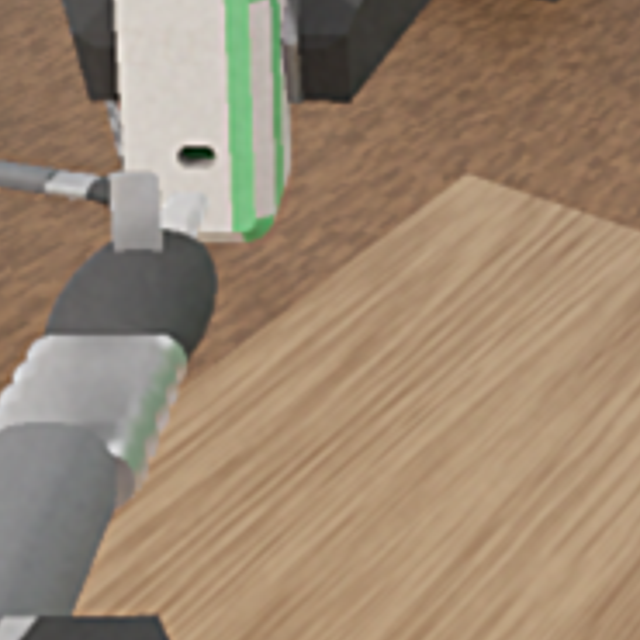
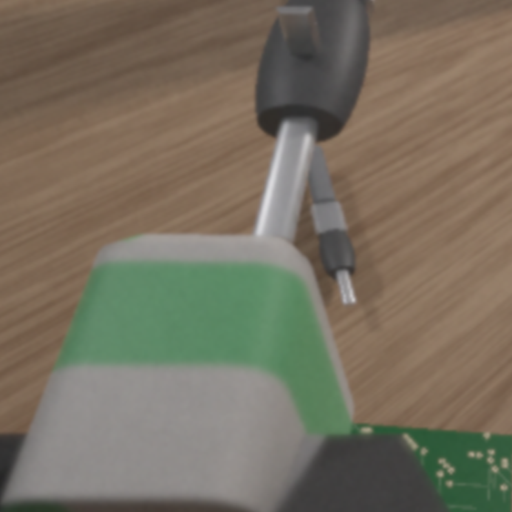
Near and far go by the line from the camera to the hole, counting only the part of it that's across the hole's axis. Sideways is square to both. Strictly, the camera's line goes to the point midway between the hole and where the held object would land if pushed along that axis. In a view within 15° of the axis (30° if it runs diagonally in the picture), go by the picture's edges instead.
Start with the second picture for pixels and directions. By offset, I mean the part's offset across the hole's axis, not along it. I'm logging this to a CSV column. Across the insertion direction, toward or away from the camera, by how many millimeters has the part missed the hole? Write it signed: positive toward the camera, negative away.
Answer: -1

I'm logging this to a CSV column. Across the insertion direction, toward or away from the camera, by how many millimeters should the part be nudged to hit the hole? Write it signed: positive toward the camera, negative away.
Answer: 1

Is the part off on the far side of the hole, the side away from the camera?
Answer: Yes

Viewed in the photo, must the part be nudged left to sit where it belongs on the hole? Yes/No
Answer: No
